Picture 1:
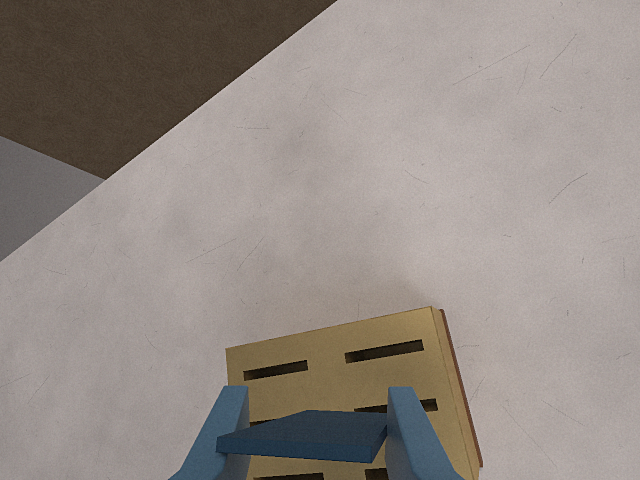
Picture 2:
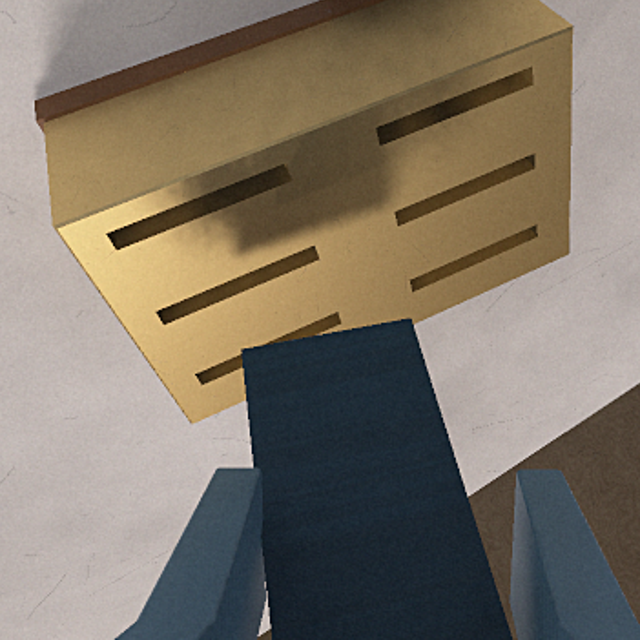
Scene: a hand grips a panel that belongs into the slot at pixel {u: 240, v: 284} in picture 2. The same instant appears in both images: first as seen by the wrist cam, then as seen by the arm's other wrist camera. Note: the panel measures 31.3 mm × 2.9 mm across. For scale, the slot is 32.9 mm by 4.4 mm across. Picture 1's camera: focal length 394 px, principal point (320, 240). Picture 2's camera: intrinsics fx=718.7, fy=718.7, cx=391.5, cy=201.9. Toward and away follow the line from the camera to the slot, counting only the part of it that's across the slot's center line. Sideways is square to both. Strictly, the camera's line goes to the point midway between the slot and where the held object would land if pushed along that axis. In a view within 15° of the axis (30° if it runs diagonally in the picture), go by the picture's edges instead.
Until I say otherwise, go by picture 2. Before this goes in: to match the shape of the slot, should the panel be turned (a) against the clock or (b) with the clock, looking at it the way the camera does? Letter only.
a

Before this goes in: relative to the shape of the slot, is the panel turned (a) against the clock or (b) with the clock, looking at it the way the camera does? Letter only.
b

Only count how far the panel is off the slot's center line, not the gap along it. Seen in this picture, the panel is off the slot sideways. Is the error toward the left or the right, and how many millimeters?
Toward the right, 11.6 mm

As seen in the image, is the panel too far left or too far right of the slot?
Too far right

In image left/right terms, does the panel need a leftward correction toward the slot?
Yes

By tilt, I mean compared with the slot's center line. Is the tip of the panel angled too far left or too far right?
Too far right

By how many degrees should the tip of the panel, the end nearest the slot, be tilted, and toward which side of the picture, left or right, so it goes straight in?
10° to the left

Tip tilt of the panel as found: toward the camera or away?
As found, the tip is tilted 3° toward the camera.

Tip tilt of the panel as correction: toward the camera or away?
As correction, the tip should be tilted 3° away from the camera.

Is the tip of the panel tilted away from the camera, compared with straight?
No
